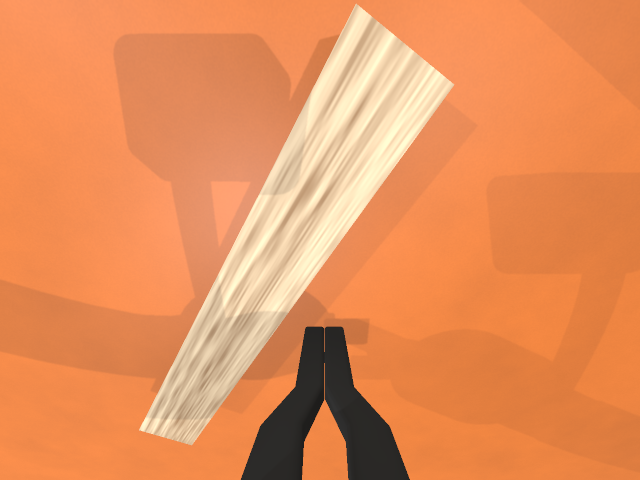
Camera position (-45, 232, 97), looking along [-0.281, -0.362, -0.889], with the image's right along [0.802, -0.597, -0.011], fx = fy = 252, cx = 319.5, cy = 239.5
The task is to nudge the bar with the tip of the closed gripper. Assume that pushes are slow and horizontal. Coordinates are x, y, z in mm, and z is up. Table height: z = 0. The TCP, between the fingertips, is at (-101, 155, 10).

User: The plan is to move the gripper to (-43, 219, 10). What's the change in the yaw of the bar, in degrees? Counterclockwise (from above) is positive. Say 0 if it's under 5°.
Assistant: 10

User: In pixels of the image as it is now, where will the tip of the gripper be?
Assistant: (351, 144)

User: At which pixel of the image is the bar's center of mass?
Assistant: (245, 302)
